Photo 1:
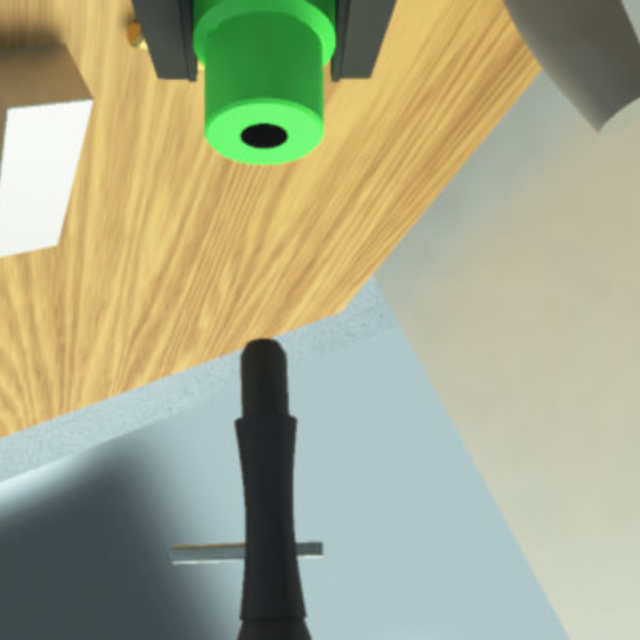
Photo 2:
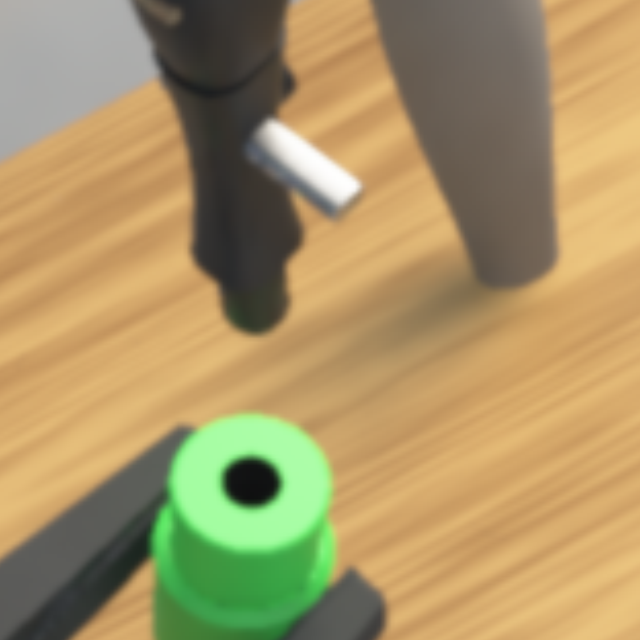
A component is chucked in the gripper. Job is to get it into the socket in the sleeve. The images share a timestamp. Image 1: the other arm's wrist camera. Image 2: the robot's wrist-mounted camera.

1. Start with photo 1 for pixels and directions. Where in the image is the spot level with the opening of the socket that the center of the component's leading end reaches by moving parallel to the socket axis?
[262, 129]
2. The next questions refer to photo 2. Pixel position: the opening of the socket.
[251, 482]
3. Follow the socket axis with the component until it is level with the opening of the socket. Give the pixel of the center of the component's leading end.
[239, 493]
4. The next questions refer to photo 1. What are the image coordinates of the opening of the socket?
[264, 136]
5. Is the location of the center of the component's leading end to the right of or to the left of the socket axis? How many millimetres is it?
0.1 mm left
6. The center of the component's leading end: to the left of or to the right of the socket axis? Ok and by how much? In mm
0.1 mm left
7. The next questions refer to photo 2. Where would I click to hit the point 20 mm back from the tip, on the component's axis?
[235, 156]
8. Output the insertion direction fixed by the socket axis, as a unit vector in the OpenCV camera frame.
[-0.02, 0.39, 0.92]
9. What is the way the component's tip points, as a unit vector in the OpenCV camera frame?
[0.11, 0.31, 0.94]
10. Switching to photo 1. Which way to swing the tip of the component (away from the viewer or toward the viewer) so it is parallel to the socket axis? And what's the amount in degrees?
8.8 deg toward
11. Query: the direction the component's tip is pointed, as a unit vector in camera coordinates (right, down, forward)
[-0.04, -0.97, 0.25]
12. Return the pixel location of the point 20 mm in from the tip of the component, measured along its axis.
[269, 511]
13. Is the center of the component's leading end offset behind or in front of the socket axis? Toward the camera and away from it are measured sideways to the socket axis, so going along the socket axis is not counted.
in front
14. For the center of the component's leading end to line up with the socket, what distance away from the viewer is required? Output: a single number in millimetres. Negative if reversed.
1.7
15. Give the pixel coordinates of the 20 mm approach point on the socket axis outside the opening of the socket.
[264, 293]
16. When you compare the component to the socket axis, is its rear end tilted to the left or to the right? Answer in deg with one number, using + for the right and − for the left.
2.0
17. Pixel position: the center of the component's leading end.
[262, 345]
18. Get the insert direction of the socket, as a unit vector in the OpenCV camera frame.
[0.00, -1.00, 0.10]
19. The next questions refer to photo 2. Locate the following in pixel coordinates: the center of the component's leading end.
[257, 314]
